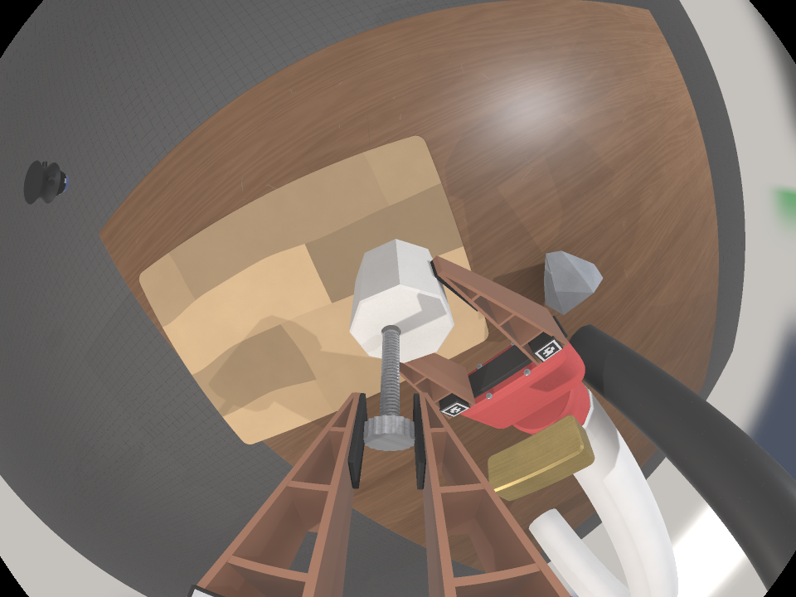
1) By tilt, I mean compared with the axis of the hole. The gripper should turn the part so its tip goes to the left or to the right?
So the tip goes to the left.
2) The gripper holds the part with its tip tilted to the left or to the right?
The tip is tilted to the right.
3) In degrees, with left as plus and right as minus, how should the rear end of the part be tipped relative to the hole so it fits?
-3°
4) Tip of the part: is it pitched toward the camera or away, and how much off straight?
Toward, 4°
